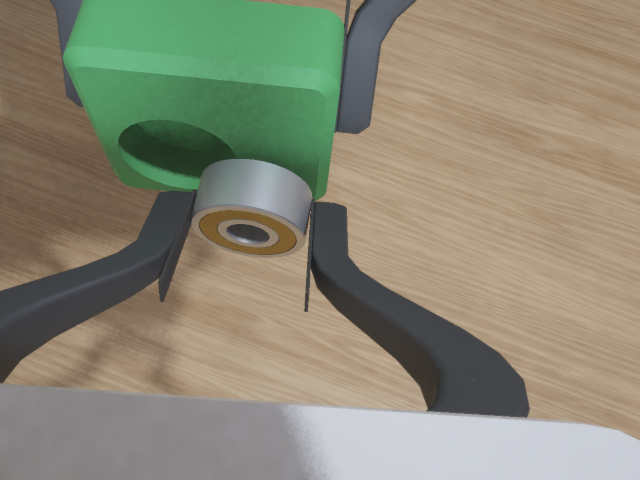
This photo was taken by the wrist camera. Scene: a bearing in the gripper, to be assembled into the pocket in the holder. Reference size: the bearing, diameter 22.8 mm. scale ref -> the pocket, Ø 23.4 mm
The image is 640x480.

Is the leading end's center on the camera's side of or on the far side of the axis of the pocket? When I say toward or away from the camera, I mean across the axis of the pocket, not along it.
Far side

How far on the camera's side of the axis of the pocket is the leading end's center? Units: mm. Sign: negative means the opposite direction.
-2.1

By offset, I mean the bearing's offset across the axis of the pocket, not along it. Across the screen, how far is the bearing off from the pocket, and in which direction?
16.2 mm to the right

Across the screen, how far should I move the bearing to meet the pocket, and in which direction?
16.2 mm to the left

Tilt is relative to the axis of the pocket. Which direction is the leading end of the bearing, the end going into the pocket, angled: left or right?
right

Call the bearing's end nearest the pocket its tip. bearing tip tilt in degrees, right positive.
2.3

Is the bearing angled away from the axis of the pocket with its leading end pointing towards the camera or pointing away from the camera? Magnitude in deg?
2.2 deg towards

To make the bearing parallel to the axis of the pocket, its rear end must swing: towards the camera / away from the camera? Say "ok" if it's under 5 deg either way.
ok
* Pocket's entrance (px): (178, 157)
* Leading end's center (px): (256, 190)
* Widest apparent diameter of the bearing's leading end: 113 px
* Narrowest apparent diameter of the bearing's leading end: 55 px
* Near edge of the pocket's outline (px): (181, 122)
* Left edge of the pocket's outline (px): (117, 145)
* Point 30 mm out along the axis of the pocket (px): (147, 299)
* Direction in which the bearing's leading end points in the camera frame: [0.12, -0.90, 0.43]
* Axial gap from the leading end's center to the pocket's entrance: 2.7 mm
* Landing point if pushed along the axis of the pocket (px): (258, 179)
